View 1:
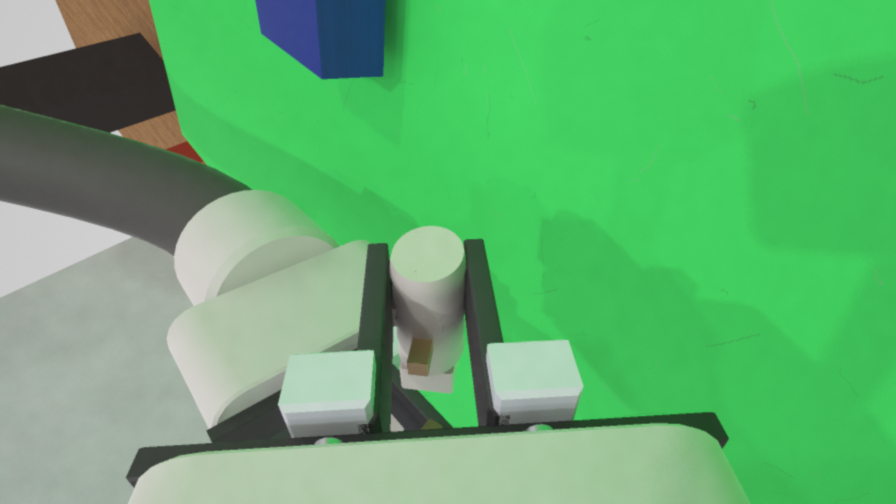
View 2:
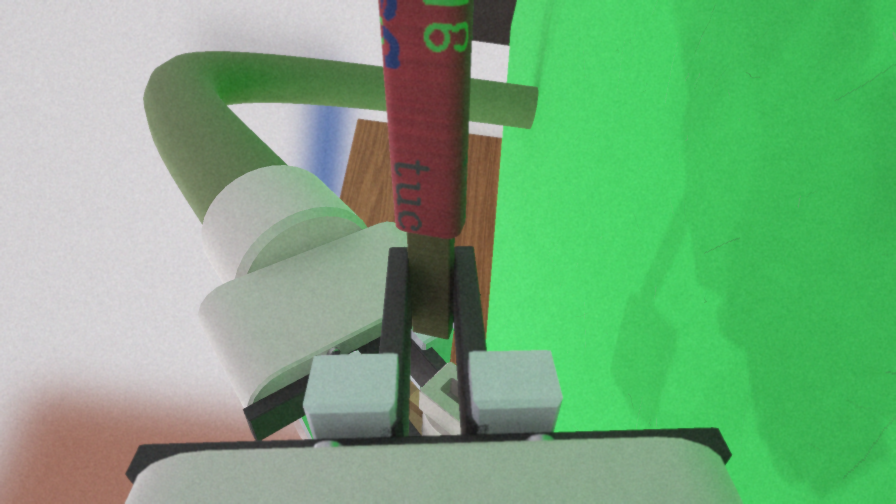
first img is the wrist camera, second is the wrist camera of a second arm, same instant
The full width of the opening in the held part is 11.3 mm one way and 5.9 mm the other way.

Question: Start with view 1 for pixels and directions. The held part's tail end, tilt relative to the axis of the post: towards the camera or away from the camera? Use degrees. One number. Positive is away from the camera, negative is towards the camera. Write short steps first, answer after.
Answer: If it were straight, the held part would be seen about 41° from end-on
It's seen about 38° from end-on
Its tail end leans 41 - 38 = 3° towards the camera, so its leading end points away from the camera
=> -3

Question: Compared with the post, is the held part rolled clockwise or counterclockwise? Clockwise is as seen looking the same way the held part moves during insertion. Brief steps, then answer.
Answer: Across its leading end, its midline runs from (408, 359) to (457, 365)
Matched to the post, that would run from (412, 351) to (453, 373)
So it's rolled about 24° counterclockwise
=> counterclockwise

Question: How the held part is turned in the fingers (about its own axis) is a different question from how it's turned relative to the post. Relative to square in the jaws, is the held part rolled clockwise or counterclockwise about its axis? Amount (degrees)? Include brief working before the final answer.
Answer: Across its leading end, its midline runs from (408, 359) to (457, 365)
Square in the fingers, that would run from (407, 363) to (457, 361)
So it's rolled about 12° clockwise
=> 12 degrees clockwise

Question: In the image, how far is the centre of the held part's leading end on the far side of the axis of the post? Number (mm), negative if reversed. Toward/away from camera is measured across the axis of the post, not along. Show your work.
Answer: View 1: leading end at (432, 362), post at (426, 435)
View 2: leading end at (460, 393), post at (432, 329)
Let g be the gap along the axis, d the offset away from view 1's camera, and s the offset to the right in view 1
s ≈ 1.5 mm
In view 1 it looks 20.0 mm out along the axis: 0.54 g + 0.84 d - 0.01 s = 20.0
In view 2 it looks 7.7 mm across the axis (right is positive): 0.63 d + 0.78 s = 7.7
Solving: g = 20.9 mm, d = 10.4 mm
=> 10.4

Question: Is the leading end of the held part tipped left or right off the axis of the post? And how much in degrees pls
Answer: 2 degrees right

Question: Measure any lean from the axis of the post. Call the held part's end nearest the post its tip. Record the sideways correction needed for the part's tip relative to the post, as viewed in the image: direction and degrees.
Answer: Left, 2°

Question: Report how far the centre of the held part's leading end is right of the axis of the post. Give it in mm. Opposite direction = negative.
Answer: 1.5

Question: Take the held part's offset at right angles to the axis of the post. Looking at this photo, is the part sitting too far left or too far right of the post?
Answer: It's sitting too far right.
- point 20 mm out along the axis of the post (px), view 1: (426, 393)
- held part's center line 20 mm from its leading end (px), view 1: (430, 316)
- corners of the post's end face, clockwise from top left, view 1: (429, 418), (443, 426), (423, 453), (409, 444)
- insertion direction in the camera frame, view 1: [-0.03, 0.80, 0.59]
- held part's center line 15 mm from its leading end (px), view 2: (455, 421)
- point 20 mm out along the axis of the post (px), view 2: (433, 372)
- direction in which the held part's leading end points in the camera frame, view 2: [0.07, -0.76, -0.64]
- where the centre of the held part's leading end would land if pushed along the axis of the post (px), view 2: (461, 348)
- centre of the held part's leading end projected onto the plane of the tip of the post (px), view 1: (431, 405)
